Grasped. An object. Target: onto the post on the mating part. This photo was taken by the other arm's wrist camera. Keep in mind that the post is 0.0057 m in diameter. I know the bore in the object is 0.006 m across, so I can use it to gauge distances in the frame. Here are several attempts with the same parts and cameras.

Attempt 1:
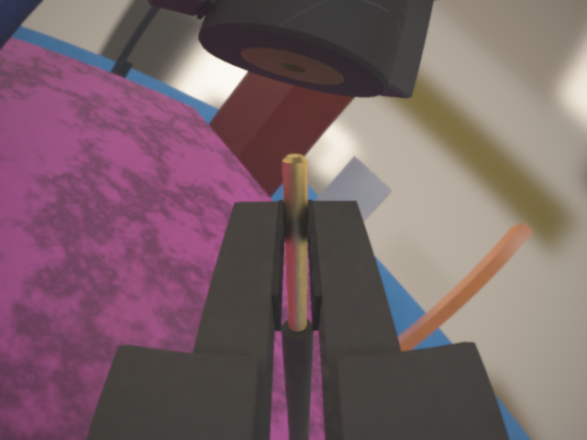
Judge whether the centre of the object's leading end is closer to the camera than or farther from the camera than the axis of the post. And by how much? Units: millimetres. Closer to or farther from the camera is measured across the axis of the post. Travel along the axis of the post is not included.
1.5 mm closer
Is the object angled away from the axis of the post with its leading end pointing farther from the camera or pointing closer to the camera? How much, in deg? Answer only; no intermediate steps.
10 deg closer
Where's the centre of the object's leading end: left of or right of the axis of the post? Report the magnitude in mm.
0.3 mm left
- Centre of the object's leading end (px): [291, 67]
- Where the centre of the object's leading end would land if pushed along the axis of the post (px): [293, 157]
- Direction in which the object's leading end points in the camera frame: [-0.27, 0.93, 0.25]

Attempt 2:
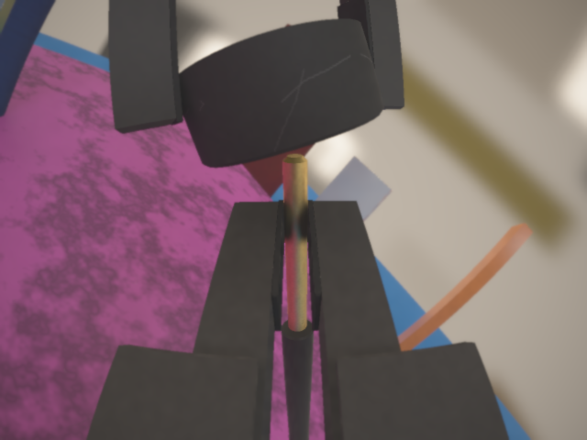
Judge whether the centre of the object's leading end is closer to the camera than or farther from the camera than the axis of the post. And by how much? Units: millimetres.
1.2 mm closer
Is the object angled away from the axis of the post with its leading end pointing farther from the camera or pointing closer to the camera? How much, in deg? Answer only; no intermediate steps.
1 deg farther
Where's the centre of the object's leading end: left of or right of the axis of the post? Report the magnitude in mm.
0.5 mm left
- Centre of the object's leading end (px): [292, 132]
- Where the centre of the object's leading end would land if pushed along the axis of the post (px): [292, 157]
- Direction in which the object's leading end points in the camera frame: [0.30, 0.86, 0.42]

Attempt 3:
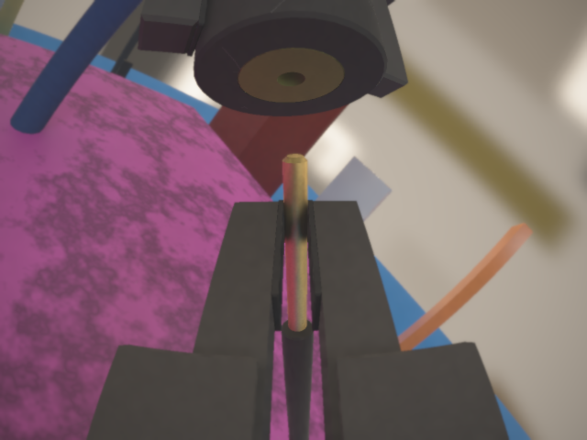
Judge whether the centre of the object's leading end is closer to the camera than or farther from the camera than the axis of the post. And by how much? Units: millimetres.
1.1 mm closer
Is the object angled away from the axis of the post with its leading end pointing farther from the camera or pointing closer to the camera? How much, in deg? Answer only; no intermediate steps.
29 deg closer
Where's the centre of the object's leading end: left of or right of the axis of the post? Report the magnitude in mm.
0.5 mm left
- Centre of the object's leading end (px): [291, 79]
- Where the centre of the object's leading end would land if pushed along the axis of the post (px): [292, 156]
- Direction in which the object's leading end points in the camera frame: [0.06, 1.00, -0.07]

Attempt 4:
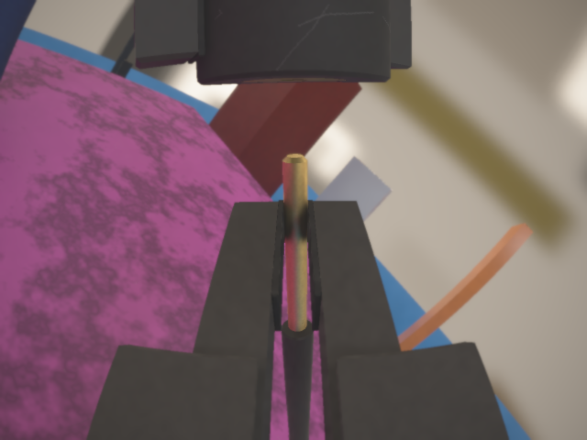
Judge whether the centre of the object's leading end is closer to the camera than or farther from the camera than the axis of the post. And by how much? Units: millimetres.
0.0 mm
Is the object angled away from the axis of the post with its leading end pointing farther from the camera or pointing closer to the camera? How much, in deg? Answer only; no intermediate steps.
0 deg
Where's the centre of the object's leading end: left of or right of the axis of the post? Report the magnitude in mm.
0.0 mm
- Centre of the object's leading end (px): [293, 79]
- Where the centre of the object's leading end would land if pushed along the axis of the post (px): [294, 155]
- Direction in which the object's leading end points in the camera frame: [0.02, 0.90, 0.43]

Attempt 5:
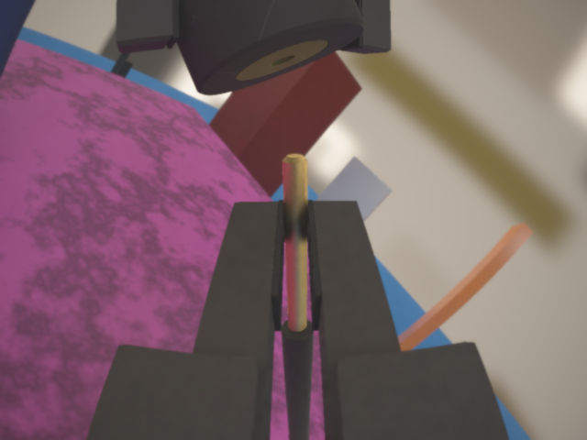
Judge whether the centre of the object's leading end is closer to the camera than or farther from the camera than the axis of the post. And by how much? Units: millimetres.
4.2 mm farther
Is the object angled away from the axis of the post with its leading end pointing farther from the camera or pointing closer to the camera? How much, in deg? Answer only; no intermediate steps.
6 deg closer
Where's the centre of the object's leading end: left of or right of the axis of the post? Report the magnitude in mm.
2.3 mm left
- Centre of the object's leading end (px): [282, 60]
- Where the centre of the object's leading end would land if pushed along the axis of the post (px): [284, 152]
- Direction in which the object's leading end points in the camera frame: [0.37, 0.87, 0.31]

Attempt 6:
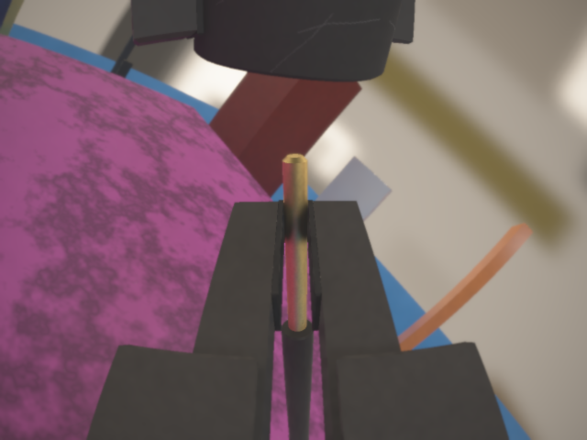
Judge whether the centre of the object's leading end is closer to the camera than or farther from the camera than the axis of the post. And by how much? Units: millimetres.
1.0 mm farther
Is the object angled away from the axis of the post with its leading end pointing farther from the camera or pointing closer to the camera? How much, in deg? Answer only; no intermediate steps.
20 deg farther
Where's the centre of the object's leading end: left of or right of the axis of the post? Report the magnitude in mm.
0.7 mm left
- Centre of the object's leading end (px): [289, 52]
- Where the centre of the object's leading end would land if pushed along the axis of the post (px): [291, 154]
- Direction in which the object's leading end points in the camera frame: [-0.13, 0.70, 0.70]

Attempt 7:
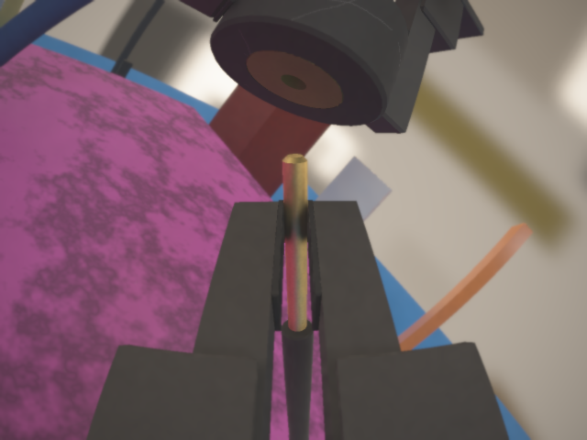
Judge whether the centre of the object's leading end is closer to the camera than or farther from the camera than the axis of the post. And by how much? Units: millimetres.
0.0 mm
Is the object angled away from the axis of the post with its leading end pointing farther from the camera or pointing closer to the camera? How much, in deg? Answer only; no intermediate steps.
26 deg closer
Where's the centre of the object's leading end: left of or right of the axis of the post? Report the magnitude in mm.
0.0 mm
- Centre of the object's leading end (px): [293, 82]
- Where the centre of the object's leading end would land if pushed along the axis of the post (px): [294, 155]
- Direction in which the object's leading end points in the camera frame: [-0.38, 0.93, -0.01]

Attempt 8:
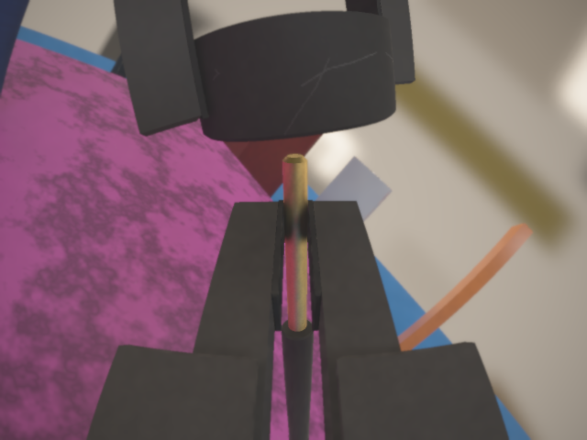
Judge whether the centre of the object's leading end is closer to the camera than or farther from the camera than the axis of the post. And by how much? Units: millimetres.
1.8 mm closer
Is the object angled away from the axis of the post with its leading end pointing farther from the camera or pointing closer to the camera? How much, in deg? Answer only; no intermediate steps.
4 deg farther
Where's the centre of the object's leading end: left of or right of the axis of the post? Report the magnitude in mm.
1.0 mm right
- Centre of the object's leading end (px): [298, 116]
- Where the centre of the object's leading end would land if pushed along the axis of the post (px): [299, 157]
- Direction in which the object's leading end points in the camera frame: [0.13, 0.86, 0.49]
